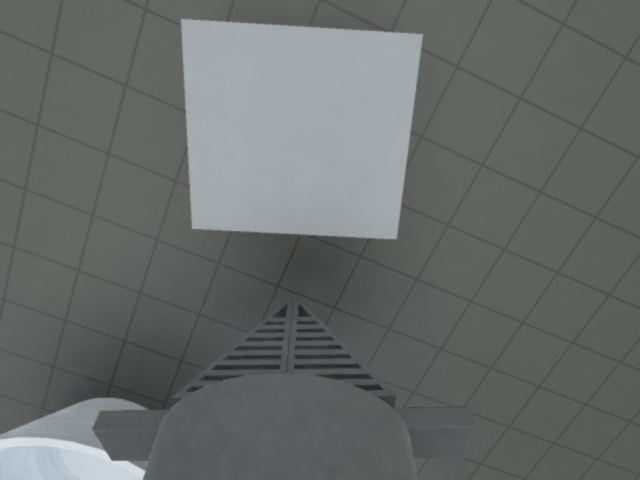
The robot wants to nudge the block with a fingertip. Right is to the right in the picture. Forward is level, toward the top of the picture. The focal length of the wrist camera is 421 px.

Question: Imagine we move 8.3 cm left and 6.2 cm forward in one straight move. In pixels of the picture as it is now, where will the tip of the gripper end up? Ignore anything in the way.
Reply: (22, 137)

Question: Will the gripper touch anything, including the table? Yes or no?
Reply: No

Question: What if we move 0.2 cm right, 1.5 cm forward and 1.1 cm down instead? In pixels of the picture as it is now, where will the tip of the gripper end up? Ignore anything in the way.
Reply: (299, 260)

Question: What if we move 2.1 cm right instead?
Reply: (351, 311)

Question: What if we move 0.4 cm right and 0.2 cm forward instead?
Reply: (304, 306)

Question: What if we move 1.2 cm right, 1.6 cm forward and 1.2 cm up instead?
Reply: (327, 285)

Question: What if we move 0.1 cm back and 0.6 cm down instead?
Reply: (294, 304)
